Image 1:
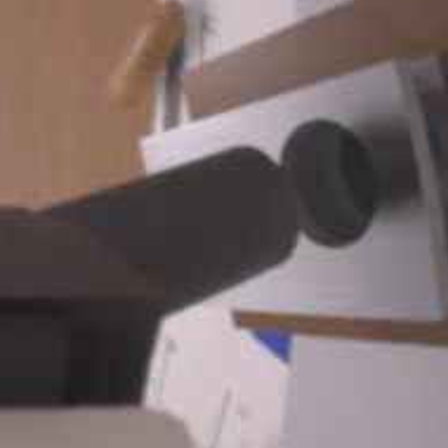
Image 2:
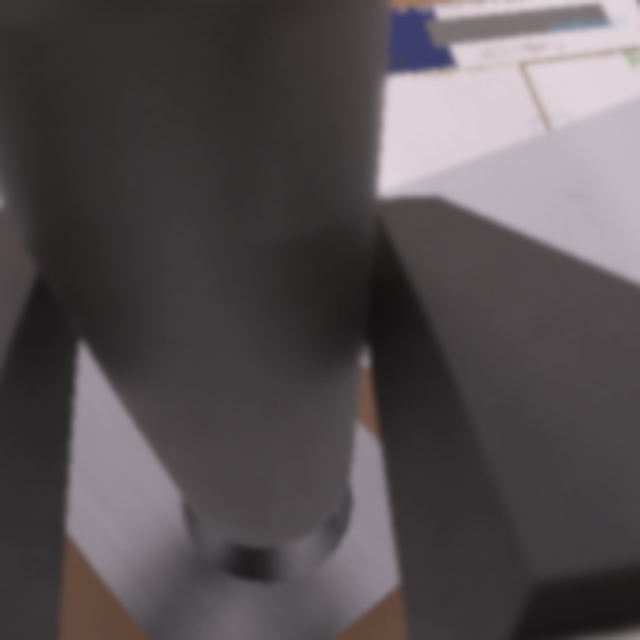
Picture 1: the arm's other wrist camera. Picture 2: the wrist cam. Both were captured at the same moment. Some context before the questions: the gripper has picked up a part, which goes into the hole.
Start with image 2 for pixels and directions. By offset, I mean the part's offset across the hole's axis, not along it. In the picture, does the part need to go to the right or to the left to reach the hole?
It needs to go to the right.
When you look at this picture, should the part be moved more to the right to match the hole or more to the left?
right
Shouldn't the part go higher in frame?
No
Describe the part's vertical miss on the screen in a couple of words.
Too far up
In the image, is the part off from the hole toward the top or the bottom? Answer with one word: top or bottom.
top
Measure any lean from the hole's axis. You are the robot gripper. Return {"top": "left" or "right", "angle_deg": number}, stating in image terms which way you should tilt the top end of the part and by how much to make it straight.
{"top": "right", "angle_deg": 5}
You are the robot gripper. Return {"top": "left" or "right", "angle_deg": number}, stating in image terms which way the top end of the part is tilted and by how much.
{"top": "left", "angle_deg": 5}
